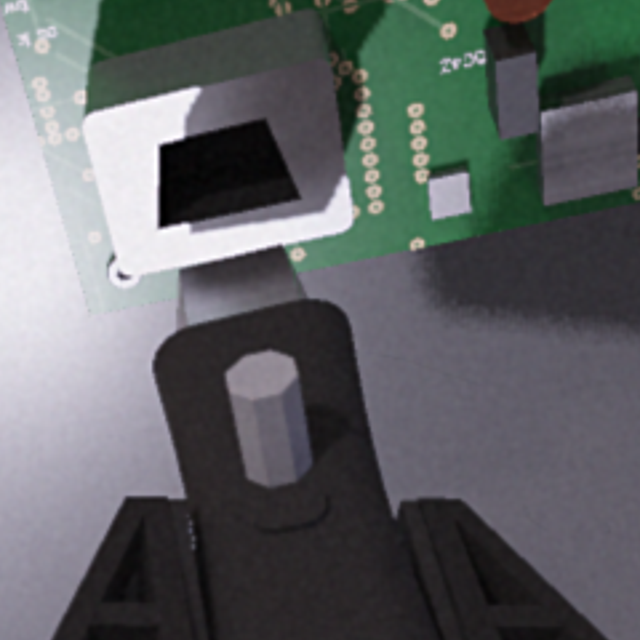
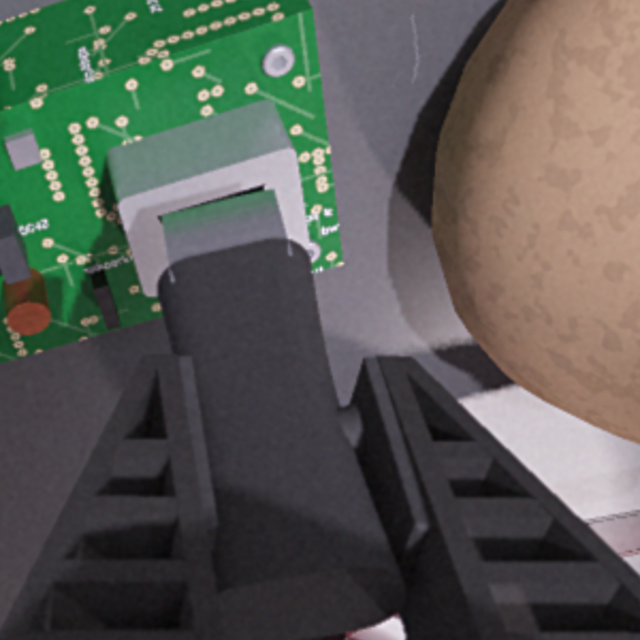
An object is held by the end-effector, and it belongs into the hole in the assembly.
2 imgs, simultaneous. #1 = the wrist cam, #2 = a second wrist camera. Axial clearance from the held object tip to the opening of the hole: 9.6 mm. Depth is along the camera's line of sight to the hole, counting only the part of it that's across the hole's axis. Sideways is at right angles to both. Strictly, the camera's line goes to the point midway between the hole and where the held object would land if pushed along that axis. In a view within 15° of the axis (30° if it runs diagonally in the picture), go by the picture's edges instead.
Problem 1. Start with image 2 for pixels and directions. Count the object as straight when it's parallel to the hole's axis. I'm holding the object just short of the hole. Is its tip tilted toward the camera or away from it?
Away from the camera.

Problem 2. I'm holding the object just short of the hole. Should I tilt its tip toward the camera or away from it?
Toward the camera.

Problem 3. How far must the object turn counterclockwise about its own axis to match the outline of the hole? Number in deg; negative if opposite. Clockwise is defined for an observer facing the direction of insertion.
1

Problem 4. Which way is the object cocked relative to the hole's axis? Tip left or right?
Right

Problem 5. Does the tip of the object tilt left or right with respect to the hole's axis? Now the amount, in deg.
Right, 4°

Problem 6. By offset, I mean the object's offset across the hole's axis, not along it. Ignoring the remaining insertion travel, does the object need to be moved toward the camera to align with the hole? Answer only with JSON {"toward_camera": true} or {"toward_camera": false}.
{"toward_camera": false}
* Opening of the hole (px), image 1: (219, 174)
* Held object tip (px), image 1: (236, 290)
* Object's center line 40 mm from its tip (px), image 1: (302, 577)
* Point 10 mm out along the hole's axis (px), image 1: (223, 225)
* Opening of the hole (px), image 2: (216, 226)
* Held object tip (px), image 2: (222, 228)
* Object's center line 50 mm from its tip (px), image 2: (286, 533)
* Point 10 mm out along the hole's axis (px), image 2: (232, 273)
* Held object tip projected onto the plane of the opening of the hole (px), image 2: (206, 183)
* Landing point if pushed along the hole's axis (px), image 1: (232, 240)

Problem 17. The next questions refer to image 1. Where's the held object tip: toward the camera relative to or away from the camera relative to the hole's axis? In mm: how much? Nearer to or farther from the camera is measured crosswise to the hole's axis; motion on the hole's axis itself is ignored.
Away, 7.8 mm

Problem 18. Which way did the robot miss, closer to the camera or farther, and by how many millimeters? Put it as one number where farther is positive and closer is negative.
+7.8 mm
